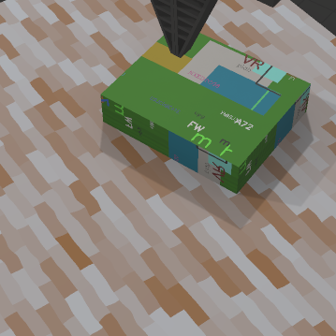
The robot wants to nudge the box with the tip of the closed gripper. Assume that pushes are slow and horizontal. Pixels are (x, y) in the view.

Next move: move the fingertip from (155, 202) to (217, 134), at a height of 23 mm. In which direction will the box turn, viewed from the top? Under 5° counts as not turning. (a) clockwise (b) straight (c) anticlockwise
c
